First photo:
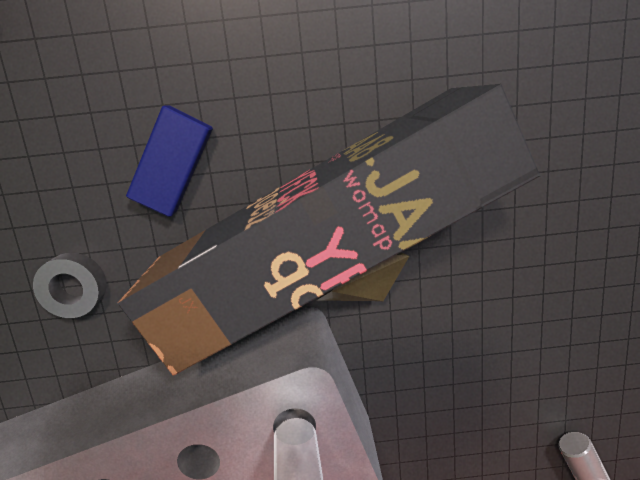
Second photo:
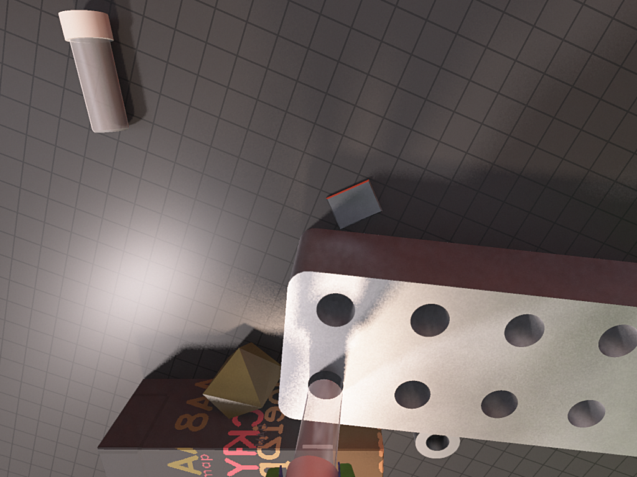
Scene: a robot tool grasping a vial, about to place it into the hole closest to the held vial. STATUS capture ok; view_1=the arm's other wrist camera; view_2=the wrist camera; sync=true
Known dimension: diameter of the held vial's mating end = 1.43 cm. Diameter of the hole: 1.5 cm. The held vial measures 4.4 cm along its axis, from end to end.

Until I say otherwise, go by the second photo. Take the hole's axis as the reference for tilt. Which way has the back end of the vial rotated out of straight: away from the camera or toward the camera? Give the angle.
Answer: Away from the camera, 2°
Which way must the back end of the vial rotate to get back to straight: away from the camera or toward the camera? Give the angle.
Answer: Toward the camera, 2°
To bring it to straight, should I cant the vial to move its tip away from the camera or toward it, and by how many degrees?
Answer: Tip away from the camera, 2°
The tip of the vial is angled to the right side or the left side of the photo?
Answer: It is angled to the right side.
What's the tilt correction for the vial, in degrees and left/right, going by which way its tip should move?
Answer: 5° left
